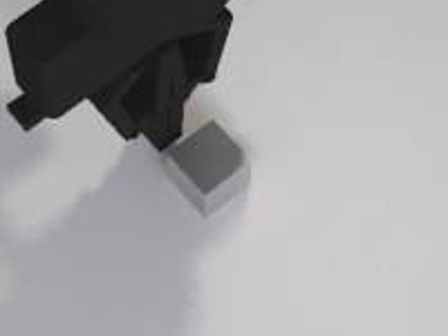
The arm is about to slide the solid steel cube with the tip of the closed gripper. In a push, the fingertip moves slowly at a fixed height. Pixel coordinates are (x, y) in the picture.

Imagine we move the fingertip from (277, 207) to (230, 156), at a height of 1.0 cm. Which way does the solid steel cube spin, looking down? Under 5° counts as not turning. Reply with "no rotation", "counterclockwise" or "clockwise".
counterclockwise
